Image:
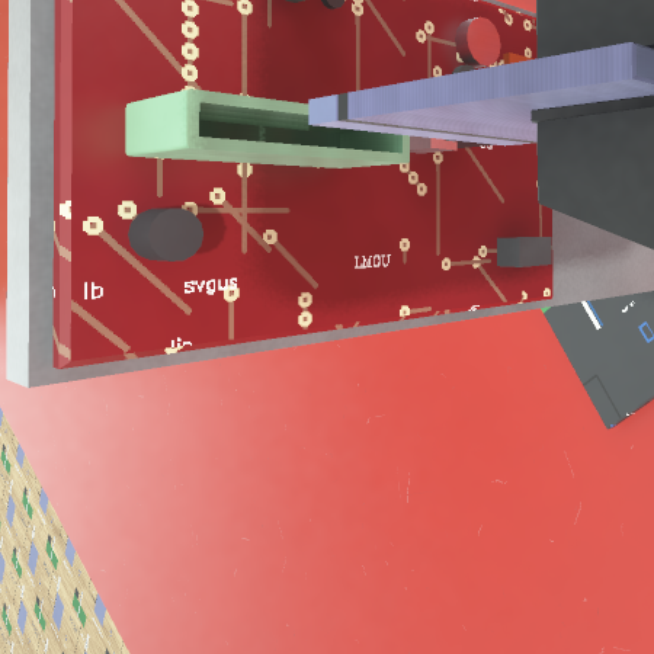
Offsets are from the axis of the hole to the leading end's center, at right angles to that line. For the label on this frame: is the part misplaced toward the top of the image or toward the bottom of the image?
Bottom
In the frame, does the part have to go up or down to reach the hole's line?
It has to go up in the frame.
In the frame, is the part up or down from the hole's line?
It's down from the line in the frame.
